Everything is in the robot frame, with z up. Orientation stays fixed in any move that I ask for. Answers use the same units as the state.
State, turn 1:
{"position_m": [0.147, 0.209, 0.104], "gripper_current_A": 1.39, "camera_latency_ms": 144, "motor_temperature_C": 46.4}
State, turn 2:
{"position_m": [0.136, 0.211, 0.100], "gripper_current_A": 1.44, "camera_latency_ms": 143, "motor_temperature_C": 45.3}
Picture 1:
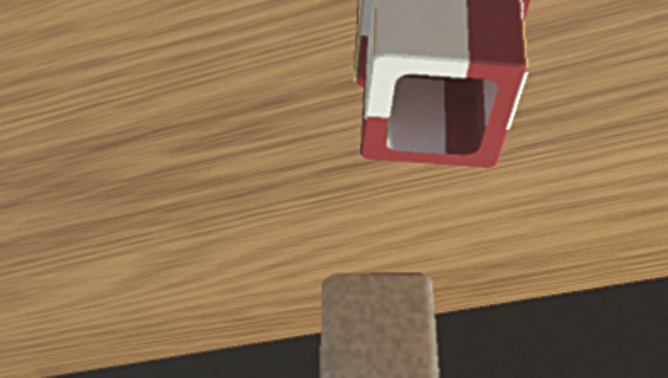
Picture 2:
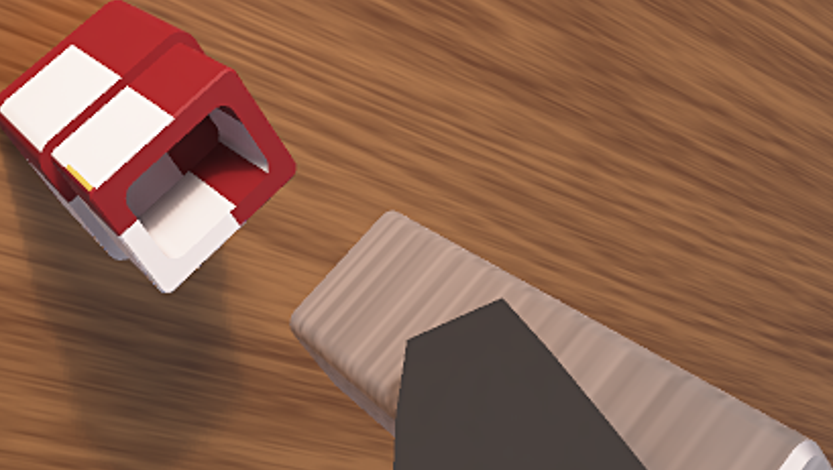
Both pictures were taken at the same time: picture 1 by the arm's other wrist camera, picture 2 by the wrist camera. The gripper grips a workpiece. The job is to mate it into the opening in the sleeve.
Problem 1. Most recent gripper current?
1.44 A
